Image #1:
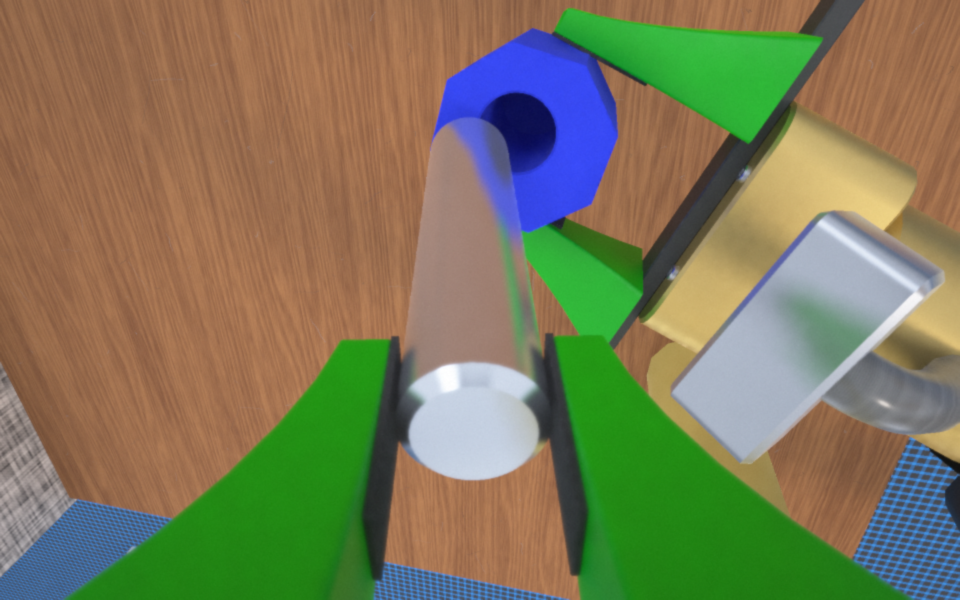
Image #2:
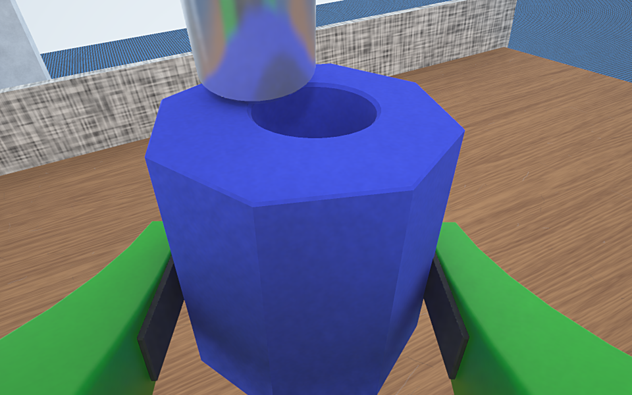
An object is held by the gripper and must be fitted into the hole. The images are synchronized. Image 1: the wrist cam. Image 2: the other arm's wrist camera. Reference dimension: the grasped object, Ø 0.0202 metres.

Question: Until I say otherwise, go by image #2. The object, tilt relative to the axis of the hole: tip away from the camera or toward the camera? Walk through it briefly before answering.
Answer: If it were straight, the object would be seen about 70° from end-on
It's seen about 58° from end-on
Its tail end leans 70 - 58 = 12° toward the camera, so its tip points away from the camera
Answer: Away
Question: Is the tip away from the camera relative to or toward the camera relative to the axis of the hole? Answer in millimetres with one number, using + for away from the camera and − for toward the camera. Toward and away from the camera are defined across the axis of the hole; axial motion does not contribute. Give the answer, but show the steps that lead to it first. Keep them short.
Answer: Image #2: tip at (258, 76), hole at (314, 106)
Image #1: tip at (469, 153), hole at (516, 134)
Let g be the gap along the axis, d the offset away from image #2's camera, and s the offset to the right in image #2
s ≈ -9.2 mm
In image #2 it looks 5.2 mm out along the axis: 0.92 g + 0.4 d + 0.03 s = 5.2
In image #1 it looks -8.1 mm across the axis (right is positive): -0.99 d - 0.12 s = -8.1
Solving: g = 1.9 mm, d = 9.3 mm
Answer: 9.3
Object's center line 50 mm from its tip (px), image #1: (470, 242)
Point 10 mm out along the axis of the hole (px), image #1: (510, 143)
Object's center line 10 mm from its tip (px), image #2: (251, 20)
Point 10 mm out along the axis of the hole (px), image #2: (314, 43)
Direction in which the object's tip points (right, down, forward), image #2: [-0.01, 0.66, 0.76]
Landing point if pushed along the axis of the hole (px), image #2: (259, 86)
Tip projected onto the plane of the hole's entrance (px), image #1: (470, 151)
